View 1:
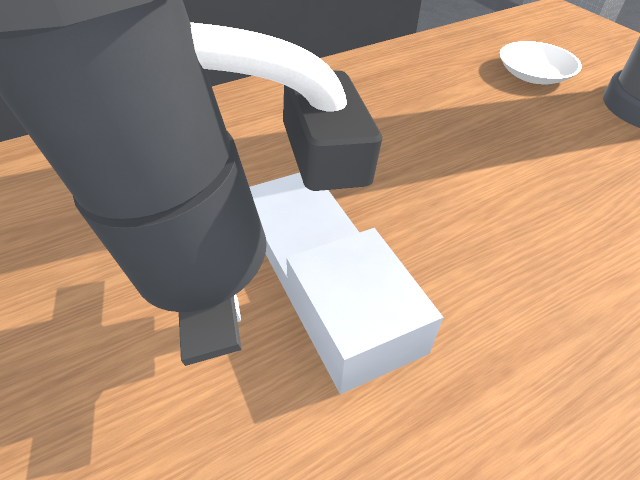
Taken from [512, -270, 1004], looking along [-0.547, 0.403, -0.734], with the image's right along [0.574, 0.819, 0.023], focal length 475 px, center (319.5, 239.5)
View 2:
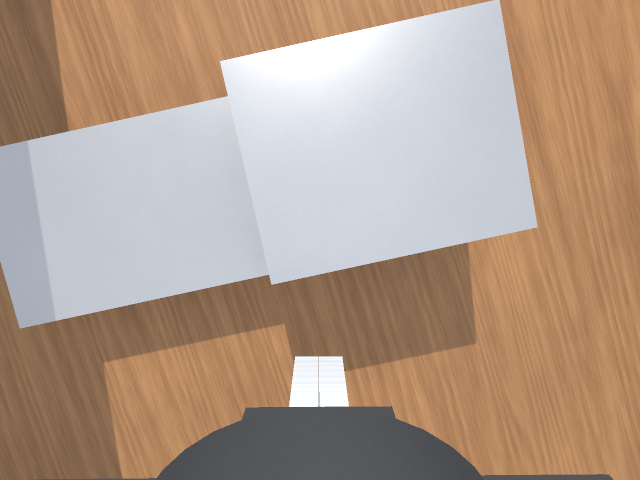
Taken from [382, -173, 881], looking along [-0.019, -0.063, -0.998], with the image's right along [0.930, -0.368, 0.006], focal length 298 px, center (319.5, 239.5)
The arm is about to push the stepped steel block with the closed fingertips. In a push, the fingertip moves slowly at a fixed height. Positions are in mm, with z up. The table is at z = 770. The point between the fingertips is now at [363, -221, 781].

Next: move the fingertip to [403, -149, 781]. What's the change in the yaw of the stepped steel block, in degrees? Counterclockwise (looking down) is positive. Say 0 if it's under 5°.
18

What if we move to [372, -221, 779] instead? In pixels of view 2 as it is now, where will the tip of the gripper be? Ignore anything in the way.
[340, 357]

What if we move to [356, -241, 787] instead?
[321, 441]

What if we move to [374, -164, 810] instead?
[272, 195]
